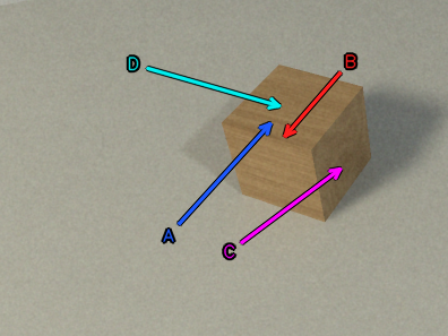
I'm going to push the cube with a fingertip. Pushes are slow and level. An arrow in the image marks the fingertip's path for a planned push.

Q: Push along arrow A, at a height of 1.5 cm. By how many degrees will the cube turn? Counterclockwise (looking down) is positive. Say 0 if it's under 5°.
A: -34
